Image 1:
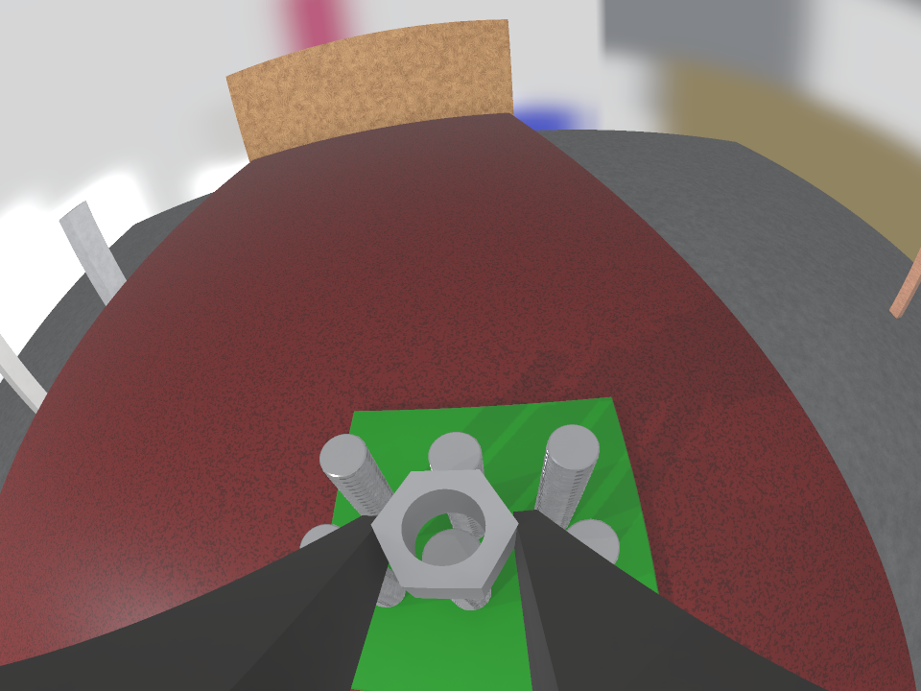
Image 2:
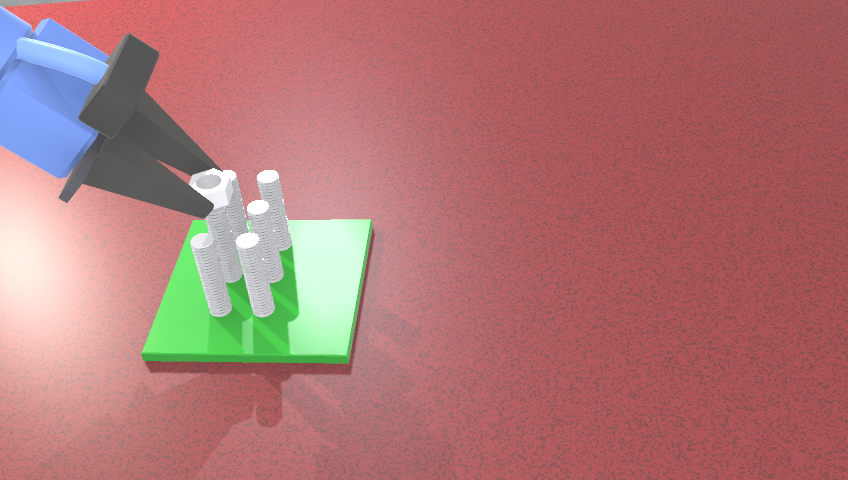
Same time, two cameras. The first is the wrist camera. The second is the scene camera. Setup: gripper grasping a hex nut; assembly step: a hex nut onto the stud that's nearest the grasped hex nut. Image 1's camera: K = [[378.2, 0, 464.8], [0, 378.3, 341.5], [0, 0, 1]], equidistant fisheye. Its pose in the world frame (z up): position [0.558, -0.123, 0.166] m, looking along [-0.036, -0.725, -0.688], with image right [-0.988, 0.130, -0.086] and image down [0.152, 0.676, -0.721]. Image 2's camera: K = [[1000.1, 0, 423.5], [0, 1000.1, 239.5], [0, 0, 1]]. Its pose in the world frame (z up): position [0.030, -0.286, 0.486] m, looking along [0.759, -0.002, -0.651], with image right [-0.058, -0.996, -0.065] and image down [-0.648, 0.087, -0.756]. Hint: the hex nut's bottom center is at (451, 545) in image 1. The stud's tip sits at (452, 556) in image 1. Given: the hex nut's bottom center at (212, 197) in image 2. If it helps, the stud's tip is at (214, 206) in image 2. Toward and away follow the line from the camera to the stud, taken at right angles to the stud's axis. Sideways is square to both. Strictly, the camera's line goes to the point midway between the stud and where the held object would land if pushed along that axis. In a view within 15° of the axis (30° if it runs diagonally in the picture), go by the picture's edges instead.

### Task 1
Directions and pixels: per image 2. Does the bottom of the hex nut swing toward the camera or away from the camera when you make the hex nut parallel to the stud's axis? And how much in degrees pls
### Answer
0 degrees

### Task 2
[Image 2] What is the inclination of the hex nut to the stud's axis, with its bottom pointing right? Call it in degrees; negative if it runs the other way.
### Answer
-1
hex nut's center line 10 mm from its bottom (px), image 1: (445, 531)
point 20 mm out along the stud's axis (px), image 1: (441, 533)
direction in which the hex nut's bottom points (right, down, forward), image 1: [0.09, 0.74, 0.67]
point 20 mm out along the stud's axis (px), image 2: (208, 183)
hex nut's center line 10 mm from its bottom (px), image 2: (209, 186)
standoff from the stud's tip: 8.3 mm
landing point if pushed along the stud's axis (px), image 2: (214, 207)
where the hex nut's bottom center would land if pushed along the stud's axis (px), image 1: (455, 554)
